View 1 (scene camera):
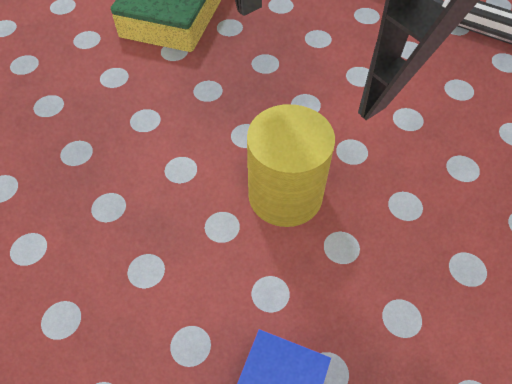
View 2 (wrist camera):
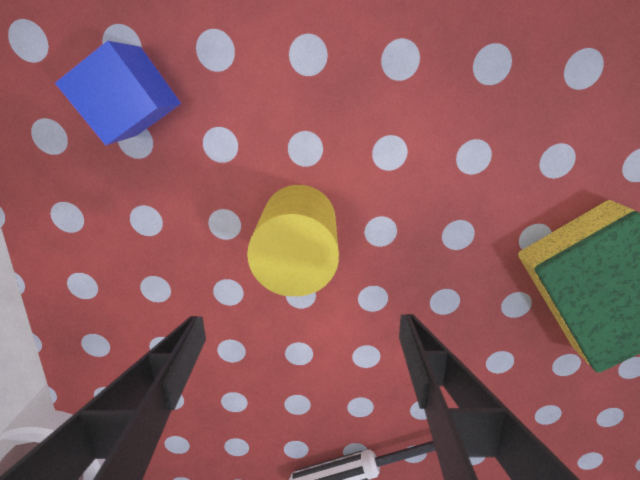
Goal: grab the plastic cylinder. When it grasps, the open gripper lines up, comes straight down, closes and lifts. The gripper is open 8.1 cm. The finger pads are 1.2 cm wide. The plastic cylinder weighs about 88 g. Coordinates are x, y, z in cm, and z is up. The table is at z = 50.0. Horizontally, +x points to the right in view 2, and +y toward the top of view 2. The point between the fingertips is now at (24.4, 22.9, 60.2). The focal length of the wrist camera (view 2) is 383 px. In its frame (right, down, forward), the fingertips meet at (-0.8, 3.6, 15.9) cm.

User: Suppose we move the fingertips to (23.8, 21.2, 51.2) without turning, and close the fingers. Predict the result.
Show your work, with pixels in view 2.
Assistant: Open fingertips: (237, 266) and (362, 264)
Their height above the table: 1.2 cm
Way in: clear.
The fingers overlap it by 4.4 cm from their tips.
They meet a corner or a slope.
That's too steep for friction to hold.
Answer: It slips out as the fingers close.

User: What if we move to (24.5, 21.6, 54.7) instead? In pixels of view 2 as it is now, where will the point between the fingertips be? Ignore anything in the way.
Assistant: (308, 287)

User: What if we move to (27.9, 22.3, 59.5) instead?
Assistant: (384, 328)

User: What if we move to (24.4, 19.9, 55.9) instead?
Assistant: (306, 325)
